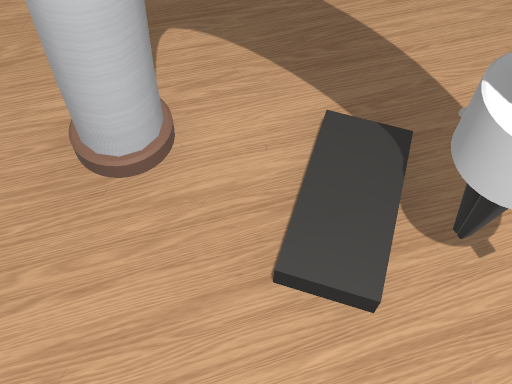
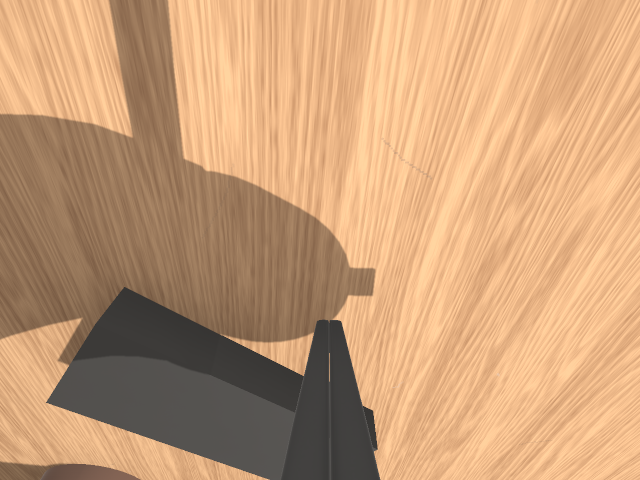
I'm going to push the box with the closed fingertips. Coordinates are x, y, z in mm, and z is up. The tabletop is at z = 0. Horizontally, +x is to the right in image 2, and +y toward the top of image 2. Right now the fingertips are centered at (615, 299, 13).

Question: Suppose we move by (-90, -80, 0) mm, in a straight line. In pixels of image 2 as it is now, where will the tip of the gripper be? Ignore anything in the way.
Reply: (175, 417)

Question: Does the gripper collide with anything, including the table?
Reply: Yes.
